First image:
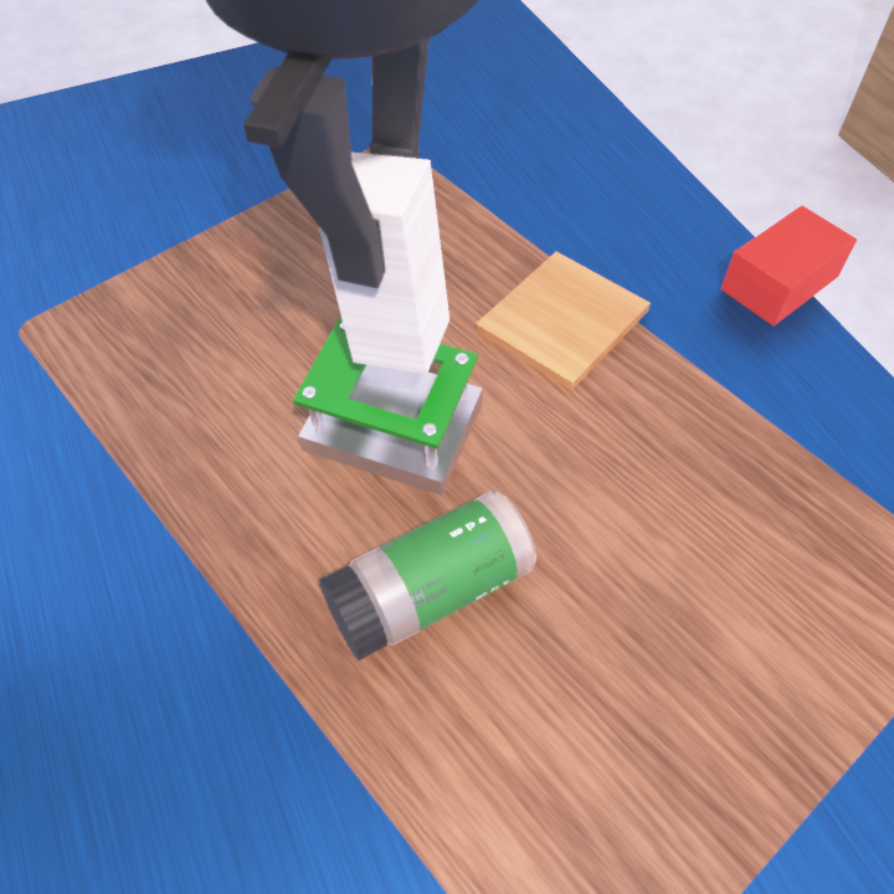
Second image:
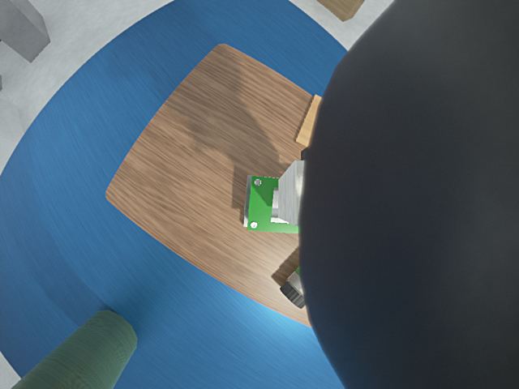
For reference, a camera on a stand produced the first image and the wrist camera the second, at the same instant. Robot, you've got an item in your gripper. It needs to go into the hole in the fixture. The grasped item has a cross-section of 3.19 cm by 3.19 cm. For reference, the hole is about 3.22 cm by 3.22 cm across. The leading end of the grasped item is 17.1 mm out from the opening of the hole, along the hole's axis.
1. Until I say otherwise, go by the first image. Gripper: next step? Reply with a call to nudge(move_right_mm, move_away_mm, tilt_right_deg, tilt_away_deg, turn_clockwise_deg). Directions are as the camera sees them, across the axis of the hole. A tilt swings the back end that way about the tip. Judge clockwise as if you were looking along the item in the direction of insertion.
nudge(-4.8, -6.4, 3, -7, 4)

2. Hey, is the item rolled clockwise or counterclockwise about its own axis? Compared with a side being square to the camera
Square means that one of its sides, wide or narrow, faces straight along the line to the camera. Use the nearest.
clockwise

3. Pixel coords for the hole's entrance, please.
(395, 379)

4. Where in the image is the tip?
(402, 341)

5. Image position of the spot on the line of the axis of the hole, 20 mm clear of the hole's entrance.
(391, 351)

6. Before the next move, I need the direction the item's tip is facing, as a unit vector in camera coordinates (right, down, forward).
[0.09, 0.62, 0.78]

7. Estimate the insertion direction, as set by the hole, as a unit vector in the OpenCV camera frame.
[0.02, 0.52, 0.85]

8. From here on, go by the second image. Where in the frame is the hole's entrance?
(289, 206)

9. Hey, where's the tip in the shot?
(296, 199)

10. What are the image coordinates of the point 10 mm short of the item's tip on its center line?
(299, 198)

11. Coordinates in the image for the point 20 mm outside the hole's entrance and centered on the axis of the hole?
(295, 208)

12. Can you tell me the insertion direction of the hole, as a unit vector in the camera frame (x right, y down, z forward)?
[-0.12, -0.04, 0.99]

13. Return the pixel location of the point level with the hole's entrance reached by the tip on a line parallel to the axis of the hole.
(291, 198)

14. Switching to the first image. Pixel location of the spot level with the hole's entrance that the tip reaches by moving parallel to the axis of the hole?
(405, 366)
